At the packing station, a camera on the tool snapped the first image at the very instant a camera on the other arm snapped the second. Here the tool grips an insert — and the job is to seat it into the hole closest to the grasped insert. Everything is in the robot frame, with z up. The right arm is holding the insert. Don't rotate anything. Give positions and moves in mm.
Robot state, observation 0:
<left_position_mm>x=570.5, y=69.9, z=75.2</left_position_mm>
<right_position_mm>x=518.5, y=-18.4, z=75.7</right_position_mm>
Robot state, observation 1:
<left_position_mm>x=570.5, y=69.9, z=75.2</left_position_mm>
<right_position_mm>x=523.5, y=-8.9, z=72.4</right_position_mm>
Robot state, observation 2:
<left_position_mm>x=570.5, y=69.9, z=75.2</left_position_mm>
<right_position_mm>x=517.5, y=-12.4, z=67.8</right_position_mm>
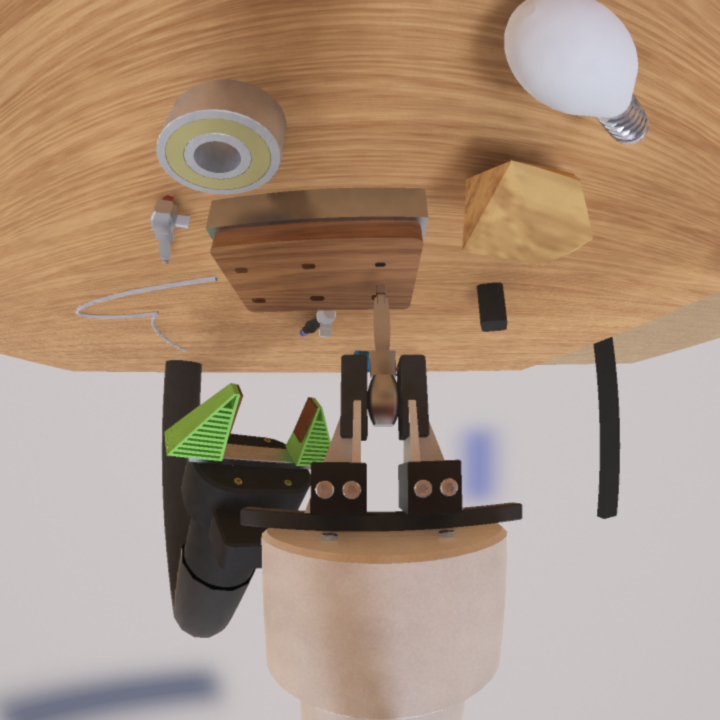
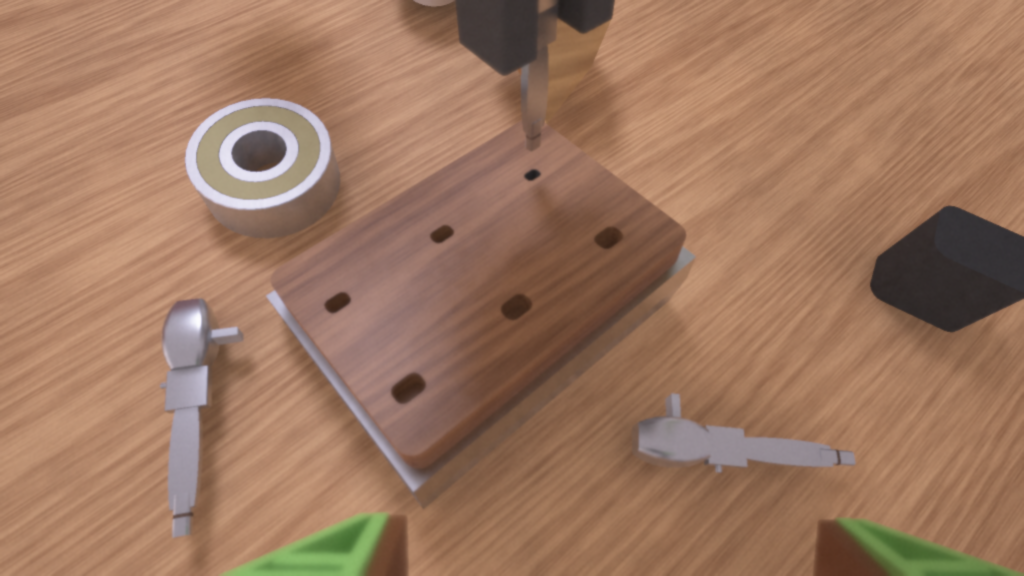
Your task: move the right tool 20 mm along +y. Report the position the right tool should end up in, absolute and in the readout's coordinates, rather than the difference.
x=517.5, y=7.6, z=67.8

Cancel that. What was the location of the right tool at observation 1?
x=523.5, y=-8.9, z=72.4
